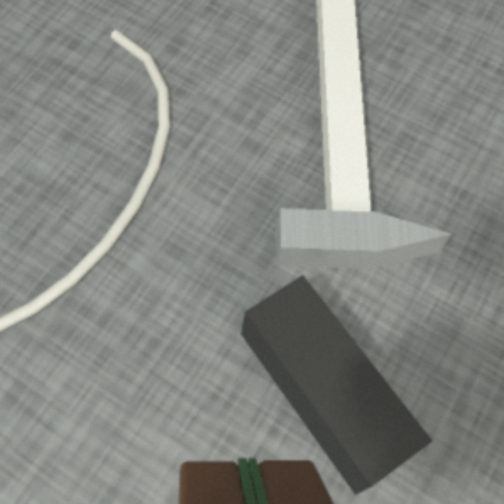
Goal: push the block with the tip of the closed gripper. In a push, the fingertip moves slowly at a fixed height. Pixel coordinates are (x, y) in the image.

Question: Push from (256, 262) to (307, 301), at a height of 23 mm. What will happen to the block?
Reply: It slides, and turns clockwise by about 15° (seen from above).
